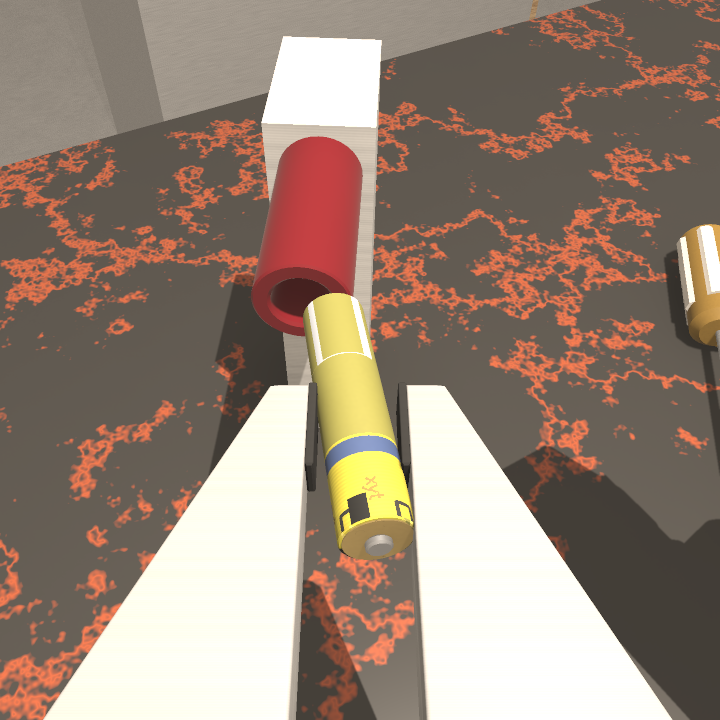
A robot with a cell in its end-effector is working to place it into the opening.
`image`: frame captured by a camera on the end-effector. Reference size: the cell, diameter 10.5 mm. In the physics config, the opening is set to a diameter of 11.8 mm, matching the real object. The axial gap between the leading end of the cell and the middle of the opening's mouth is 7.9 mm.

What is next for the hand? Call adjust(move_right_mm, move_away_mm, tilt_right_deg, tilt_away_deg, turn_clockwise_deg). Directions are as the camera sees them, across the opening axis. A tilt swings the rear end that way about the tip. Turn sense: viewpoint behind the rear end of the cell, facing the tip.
adjust(-5.8, 6.3, -11, 6, 0)

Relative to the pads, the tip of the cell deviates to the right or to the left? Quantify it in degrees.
Left, 9 degrees

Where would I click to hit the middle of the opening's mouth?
(301, 303)

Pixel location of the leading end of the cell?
(333, 315)

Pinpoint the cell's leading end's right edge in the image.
(361, 315)

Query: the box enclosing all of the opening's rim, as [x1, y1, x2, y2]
[270, 280, 333, 325]

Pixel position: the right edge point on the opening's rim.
(333, 307)

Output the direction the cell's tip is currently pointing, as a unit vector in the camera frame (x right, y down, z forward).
[-0.16, -0.71, 0.69]

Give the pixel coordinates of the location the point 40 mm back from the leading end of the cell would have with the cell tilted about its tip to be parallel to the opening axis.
(311, 528)

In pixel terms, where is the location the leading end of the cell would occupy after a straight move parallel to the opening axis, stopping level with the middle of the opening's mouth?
(336, 283)

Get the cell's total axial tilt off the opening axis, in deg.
13 degrees
